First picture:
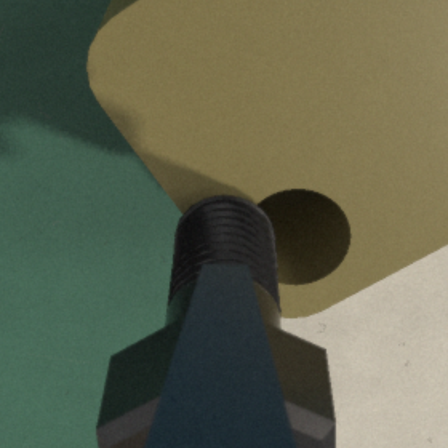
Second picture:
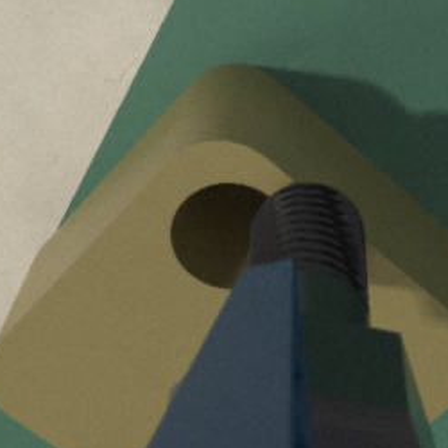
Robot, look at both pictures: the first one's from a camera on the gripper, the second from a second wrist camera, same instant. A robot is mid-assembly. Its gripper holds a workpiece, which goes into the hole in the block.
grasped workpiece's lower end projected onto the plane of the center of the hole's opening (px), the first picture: (225, 233)

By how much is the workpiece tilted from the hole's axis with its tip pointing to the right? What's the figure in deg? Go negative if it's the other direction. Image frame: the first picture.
0

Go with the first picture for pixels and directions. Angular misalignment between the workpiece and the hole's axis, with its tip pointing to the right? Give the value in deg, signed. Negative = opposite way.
0
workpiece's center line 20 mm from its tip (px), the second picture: (306, 289)
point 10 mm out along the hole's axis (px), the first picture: (298, 263)
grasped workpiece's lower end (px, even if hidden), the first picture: (225, 237)
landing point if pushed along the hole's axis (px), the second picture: (308, 225)
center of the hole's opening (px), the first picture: (296, 238)
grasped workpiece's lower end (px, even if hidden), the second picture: (308, 230)

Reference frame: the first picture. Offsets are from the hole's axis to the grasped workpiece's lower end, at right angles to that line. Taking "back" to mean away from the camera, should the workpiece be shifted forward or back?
back
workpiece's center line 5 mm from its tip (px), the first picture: (225, 250)
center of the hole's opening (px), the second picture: (230, 237)
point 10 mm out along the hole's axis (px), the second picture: (226, 265)
